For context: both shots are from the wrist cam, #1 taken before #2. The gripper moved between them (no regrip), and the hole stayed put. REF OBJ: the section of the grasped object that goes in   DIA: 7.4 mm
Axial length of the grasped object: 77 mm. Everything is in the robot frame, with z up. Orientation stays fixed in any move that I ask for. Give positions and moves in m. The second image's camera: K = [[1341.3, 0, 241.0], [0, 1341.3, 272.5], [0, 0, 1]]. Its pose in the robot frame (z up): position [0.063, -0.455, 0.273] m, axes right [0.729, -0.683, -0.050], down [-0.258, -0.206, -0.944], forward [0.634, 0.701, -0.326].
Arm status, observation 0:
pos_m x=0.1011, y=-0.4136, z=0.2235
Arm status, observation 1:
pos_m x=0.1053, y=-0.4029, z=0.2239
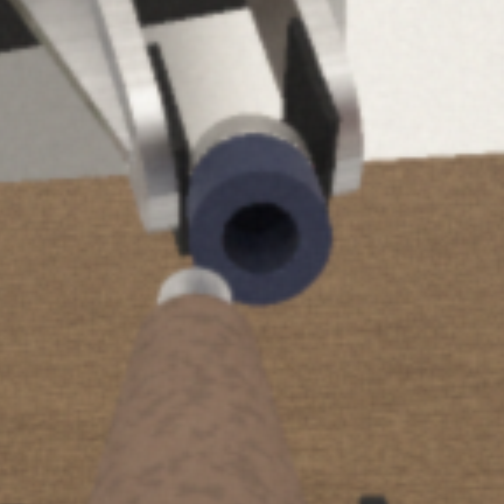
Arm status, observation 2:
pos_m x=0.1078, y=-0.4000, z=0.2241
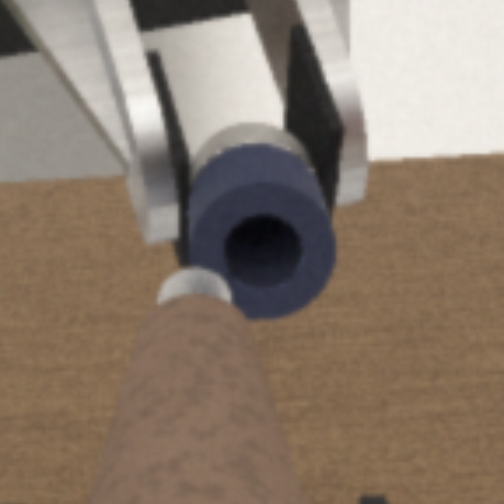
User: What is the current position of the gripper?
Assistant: x=0.1078, y=-0.4000, z=0.2241
